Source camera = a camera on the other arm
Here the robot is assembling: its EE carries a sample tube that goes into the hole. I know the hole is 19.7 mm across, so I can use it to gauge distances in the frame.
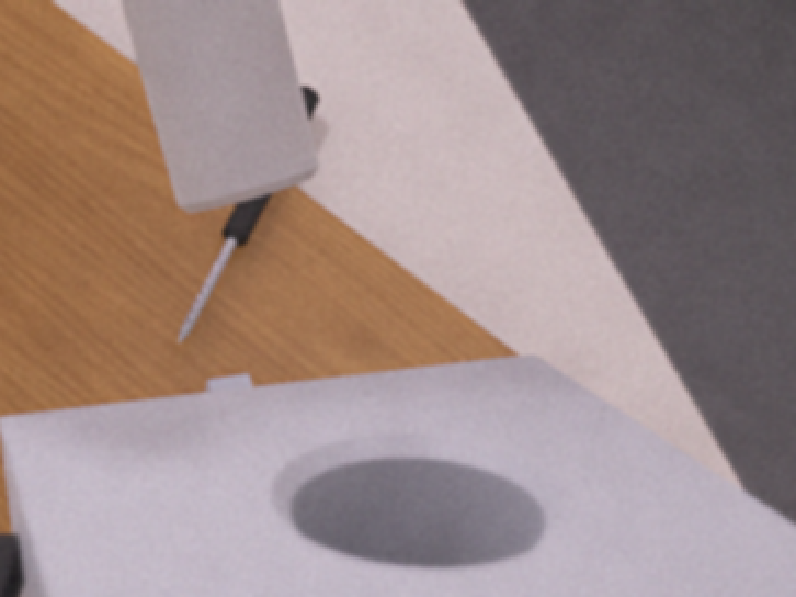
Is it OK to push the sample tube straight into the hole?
No. Swing the sample tube's tail end 15.4° right and 7.8° toward the camera, pivoting on its tip. Shift the sample tube 15.7 mm right and 49.9 mm toward the camera. Then guide it straight in.
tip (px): (250, 194)
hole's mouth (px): (417, 493)
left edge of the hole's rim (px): (289, 491)
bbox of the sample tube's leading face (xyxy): [188, 175, 314, 212]
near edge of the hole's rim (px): (427, 557)
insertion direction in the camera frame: [0.01, 0.88, 0.48]
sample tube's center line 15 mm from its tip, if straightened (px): (249, 48)
